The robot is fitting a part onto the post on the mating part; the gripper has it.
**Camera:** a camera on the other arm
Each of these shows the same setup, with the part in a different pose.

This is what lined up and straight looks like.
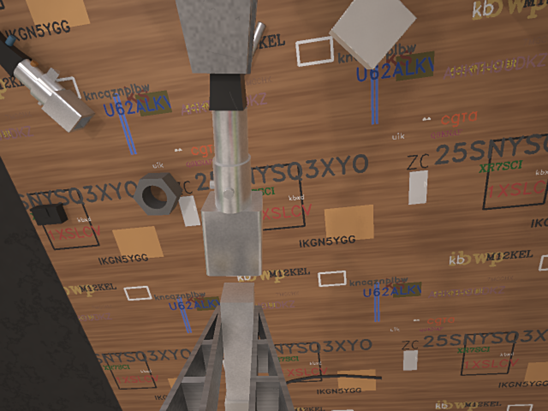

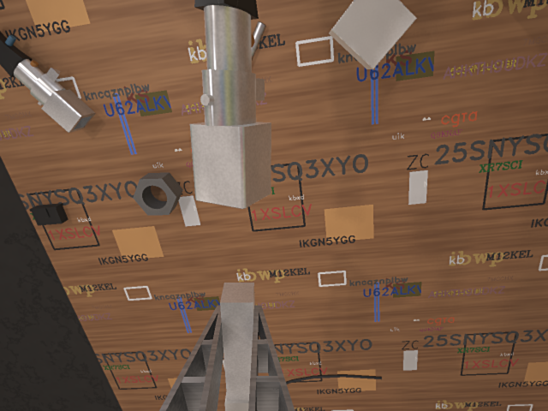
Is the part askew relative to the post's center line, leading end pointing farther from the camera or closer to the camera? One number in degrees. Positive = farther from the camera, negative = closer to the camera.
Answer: -3
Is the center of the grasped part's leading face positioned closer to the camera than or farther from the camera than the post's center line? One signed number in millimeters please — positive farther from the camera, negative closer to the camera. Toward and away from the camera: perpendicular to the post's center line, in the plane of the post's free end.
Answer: 0
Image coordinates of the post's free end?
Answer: [238, 292]
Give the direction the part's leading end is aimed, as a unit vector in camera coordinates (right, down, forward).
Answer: [-0.01, 0.95, 0.32]
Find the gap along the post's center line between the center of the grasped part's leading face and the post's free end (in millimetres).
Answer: 39

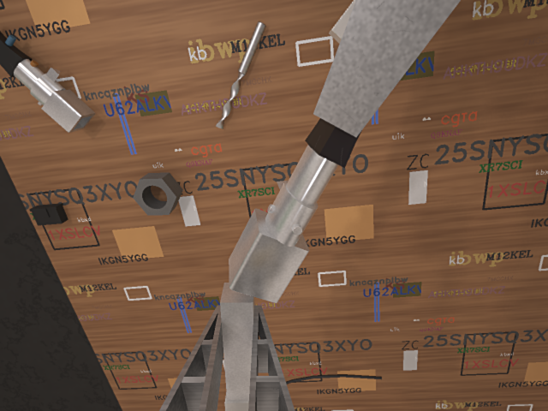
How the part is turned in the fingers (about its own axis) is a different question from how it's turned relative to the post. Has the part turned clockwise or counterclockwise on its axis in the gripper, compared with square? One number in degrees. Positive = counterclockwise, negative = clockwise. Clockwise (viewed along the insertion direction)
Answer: +23
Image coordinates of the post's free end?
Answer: [238, 292]
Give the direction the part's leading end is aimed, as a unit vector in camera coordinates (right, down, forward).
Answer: [-0.45, 0.83, 0.33]
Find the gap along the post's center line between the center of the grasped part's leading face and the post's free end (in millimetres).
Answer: 5

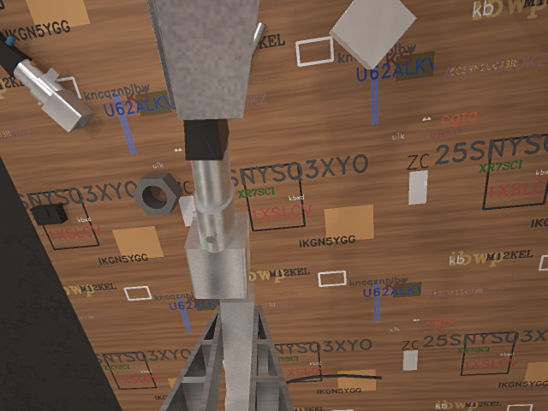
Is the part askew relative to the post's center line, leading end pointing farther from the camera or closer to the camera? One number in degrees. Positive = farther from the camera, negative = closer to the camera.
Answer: +13
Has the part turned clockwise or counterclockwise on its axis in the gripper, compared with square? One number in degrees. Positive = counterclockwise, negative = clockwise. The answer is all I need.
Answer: -19
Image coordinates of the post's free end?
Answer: [238, 292]
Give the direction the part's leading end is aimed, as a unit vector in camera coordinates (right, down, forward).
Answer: [-0.02, 0.81, 0.58]
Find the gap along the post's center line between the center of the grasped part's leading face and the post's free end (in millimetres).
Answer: 6

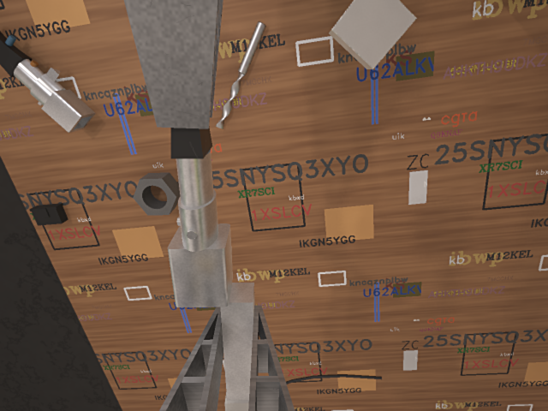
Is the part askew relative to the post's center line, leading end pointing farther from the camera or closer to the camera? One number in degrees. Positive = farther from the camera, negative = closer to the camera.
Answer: 0
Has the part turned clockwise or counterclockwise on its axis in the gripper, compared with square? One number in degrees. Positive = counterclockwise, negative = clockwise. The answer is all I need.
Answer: -6
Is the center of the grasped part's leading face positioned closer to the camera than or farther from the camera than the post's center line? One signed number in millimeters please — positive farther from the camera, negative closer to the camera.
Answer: +3
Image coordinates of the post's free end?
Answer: [238, 292]
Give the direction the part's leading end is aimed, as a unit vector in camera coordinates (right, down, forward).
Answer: [-0.01, 0.92, 0.38]
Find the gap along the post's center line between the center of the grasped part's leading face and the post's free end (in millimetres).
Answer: 0

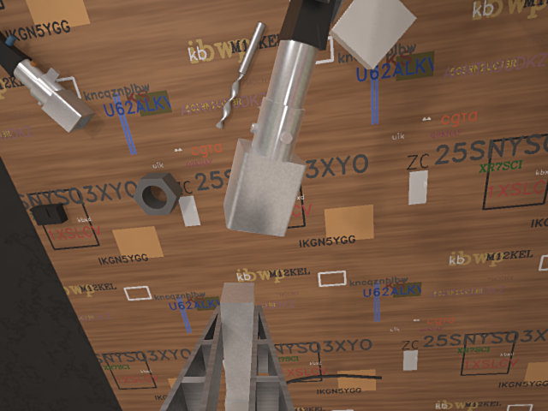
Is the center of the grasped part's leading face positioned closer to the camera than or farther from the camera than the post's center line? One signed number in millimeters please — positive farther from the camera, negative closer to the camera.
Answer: -4
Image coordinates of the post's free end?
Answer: [238, 292]
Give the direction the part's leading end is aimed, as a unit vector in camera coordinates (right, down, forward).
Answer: [-0.26, 0.90, 0.35]
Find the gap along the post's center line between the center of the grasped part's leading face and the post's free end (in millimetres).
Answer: 32

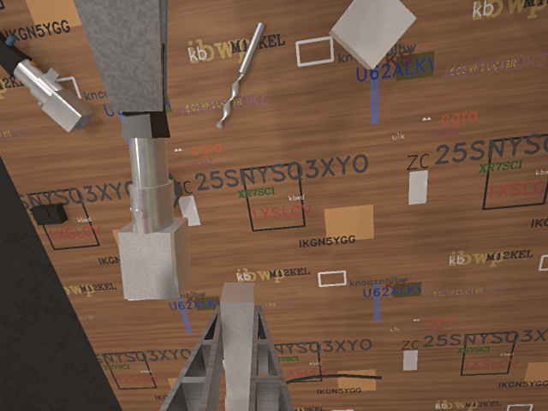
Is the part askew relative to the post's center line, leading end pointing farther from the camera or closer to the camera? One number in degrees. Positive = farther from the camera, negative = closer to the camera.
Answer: -9
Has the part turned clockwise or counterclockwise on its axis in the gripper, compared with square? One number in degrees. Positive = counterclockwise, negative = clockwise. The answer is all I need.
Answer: -14
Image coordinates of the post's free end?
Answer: [238, 292]
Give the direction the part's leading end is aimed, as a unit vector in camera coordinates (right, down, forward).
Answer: [-0.01, 0.97, 0.22]
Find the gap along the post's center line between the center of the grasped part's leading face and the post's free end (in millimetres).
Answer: 4
